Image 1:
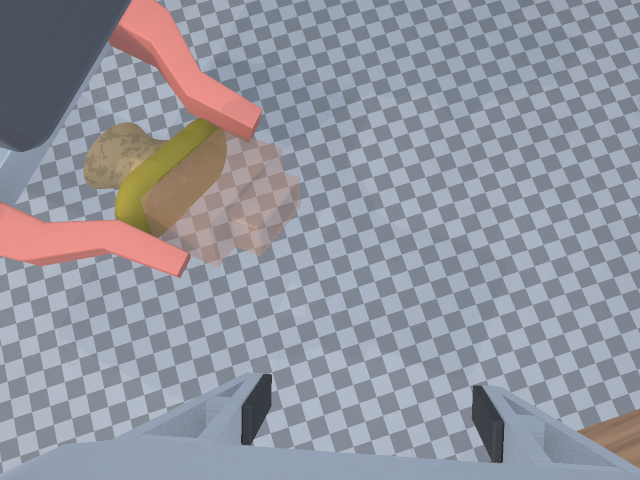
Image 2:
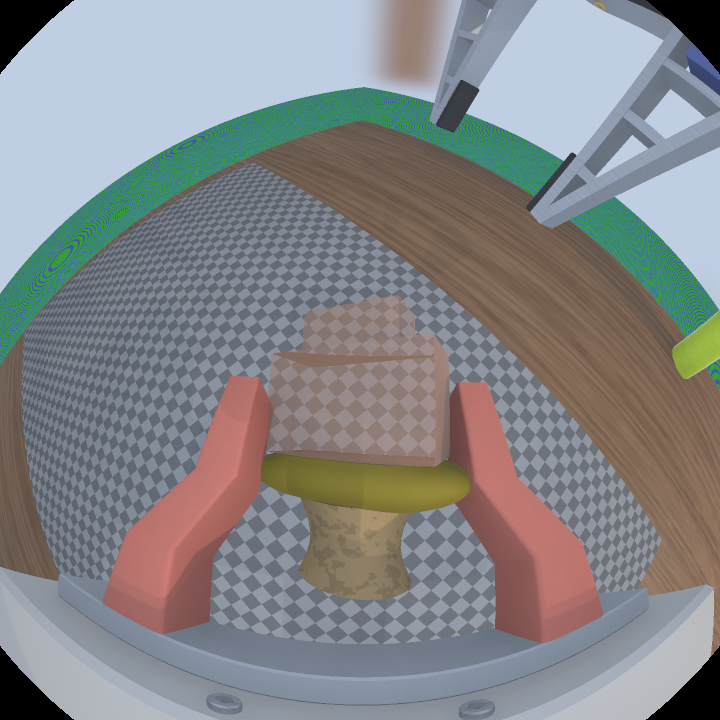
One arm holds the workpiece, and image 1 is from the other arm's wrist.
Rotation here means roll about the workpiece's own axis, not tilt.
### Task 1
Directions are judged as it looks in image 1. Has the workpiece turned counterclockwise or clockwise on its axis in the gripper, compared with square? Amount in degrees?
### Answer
27° clockwise
